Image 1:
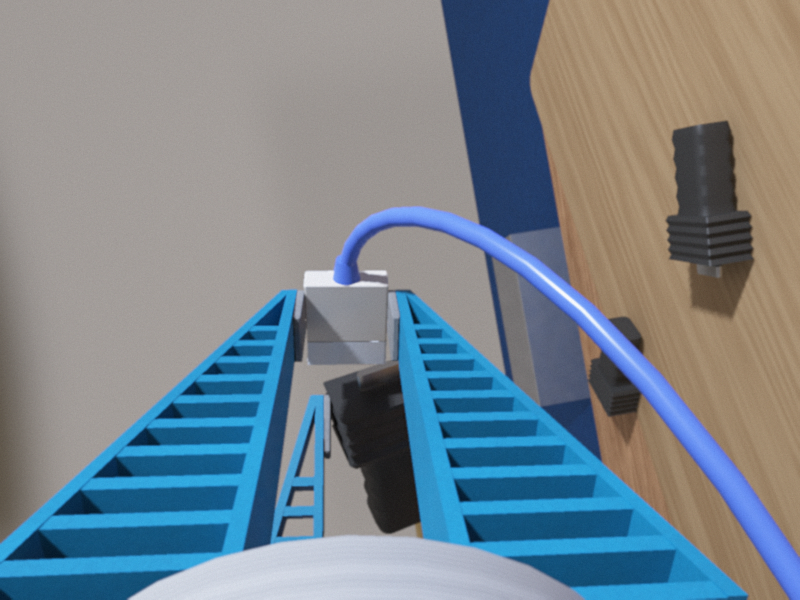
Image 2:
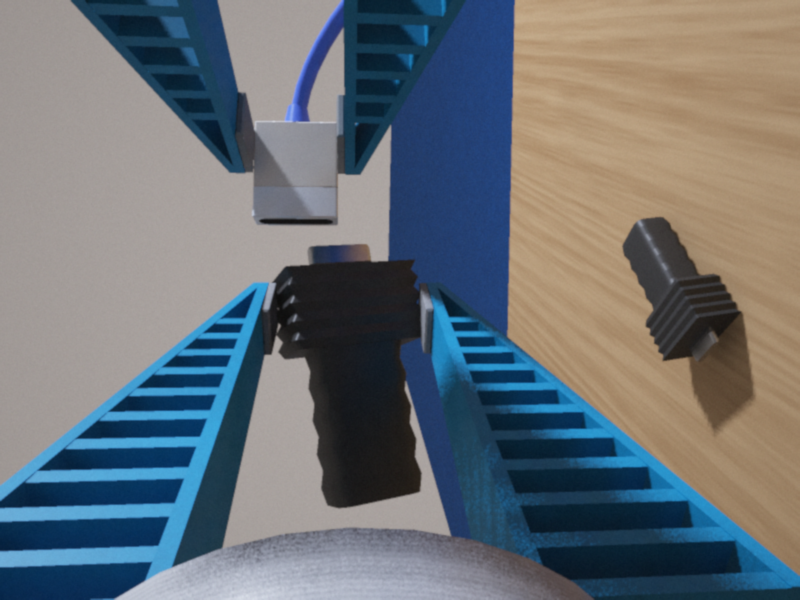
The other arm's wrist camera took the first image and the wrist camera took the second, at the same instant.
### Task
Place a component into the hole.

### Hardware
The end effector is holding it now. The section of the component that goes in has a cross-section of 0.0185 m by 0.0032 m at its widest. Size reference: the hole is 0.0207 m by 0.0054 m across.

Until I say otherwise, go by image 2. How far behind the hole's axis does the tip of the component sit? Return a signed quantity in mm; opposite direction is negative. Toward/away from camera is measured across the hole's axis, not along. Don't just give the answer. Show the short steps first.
Image 2: leading end at (338, 246), hole at (296, 221)
Image 1: leading end at (384, 365), hole at (346, 357)
Let g be the gap along the axis, d the offset away from image 2's camera, and s the offset to the right in image 2
s ≈ 11.9 mm
In image 2 it looks 6.6 mm out along the axis: 0.95 g + 0.3 d - 0.01 s = 6.6
In image 1 it looks 2.8 mm out along the axis: 0.78 g - 0.62 d - 0.03 s = 2.8
Solving: g = 6.2 mm, d = 2.7 mm
=> 2.7
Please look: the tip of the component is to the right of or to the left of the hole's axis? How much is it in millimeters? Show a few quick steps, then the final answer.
Leading end at (338, 246), hole at (296, 221)
Gap along the axis ≈ 6.2 mm
Pushed straight in, it lands at (338, 225)
Its miss has a component of 42.1 px to the right
Scale that way ≈ 3.55 px/mm
Offset = 42.1 / 3.55 = 11.9 mm
=> Right, 11.9 mm
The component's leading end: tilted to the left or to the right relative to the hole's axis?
Left
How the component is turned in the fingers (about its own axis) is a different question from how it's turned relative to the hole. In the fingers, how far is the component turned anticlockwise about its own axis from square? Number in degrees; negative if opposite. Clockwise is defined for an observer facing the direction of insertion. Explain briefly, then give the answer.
Across its leading end, its midline runs from (309, 247) to (366, 245)
Square in the fingers, that would run from (308, 250) to (368, 242)
So it's rolled about 18° clockwise
=> -18
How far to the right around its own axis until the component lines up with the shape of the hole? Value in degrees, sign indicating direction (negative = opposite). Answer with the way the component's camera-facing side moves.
-18
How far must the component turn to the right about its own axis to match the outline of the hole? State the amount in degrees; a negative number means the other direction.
-18
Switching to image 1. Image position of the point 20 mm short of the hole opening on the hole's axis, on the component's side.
(347, 405)
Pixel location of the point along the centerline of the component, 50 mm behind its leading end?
(398, 472)
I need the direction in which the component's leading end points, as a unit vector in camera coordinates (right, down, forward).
[-0.09, -0.83, -0.55]
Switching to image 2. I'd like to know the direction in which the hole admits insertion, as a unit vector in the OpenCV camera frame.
[-0.02, -0.98, 0.18]
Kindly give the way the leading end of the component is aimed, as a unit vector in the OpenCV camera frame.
[-0.15, -0.97, 0.17]
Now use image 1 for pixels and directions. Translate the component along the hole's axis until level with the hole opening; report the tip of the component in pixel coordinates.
(384, 349)
